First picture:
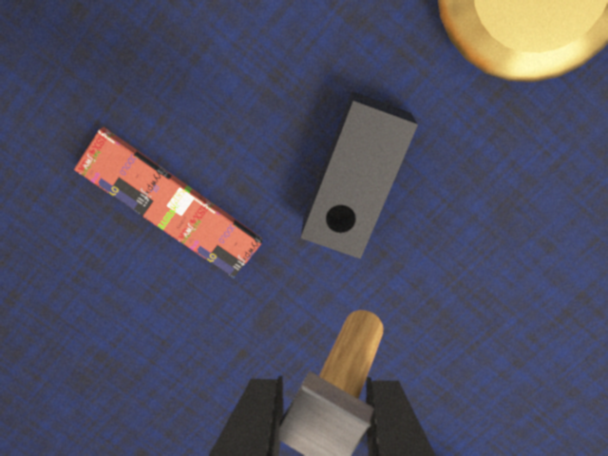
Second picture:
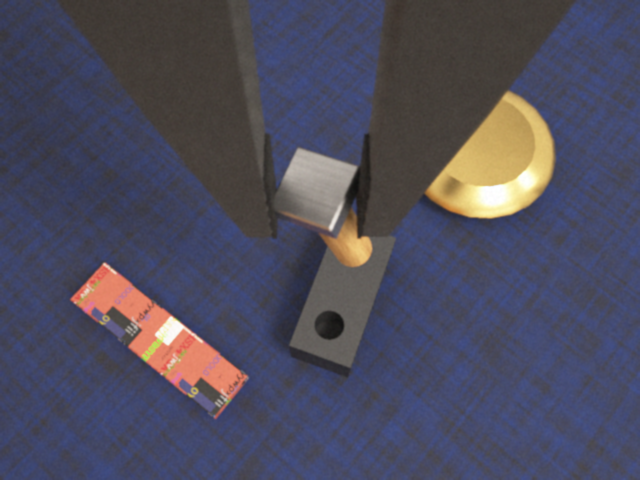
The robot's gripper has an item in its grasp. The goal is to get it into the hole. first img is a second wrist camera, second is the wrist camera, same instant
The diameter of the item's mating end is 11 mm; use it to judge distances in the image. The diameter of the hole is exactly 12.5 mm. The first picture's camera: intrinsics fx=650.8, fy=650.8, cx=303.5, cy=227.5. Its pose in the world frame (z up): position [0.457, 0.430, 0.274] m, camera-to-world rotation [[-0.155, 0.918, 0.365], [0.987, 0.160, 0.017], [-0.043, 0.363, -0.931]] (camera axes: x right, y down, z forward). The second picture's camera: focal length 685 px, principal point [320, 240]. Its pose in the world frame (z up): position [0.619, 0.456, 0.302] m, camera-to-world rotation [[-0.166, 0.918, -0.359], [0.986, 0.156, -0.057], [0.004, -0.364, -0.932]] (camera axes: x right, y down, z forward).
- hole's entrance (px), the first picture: [340, 218]
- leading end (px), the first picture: [363, 327]
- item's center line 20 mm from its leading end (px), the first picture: [347, 366]
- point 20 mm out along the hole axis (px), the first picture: [341, 237]
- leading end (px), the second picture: [353, 249]
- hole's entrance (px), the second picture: [329, 325]
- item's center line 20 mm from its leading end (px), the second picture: [338, 225]
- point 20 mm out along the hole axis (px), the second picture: [330, 312]
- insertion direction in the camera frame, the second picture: [0.00, 0.36, 0.93]
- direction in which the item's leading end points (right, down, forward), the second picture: [0.25, 0.33, 0.91]
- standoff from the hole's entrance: 88.9 mm
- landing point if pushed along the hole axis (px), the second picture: [342, 324]
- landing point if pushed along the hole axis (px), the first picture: [354, 217]

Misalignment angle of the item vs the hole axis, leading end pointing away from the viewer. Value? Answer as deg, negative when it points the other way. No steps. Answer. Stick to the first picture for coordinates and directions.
0

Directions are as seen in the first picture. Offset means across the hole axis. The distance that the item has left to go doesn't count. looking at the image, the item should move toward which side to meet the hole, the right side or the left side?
the left side

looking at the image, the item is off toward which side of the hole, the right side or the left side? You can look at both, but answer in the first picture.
the right side

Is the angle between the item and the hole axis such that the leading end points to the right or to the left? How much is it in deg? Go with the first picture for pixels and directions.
15° right

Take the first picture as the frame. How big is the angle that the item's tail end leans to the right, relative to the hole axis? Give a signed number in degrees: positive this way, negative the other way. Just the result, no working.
-15

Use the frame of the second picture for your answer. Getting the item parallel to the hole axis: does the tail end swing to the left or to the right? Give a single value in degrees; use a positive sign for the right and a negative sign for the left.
+15

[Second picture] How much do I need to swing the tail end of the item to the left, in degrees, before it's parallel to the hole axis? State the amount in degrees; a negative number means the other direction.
-15
